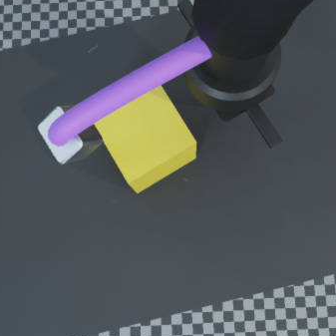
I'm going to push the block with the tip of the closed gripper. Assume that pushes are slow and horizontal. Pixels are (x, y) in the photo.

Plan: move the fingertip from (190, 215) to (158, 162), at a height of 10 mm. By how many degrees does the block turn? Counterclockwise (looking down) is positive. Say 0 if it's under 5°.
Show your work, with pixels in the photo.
In the photo, it goes mostly up.
The center of mass is at (146, 139). Projected to the push's height, it's at (148, 145).
The push's line passes through the center of mass.
Pushing up, through the center of mass, slides it with almost no turn.
Answer: 0
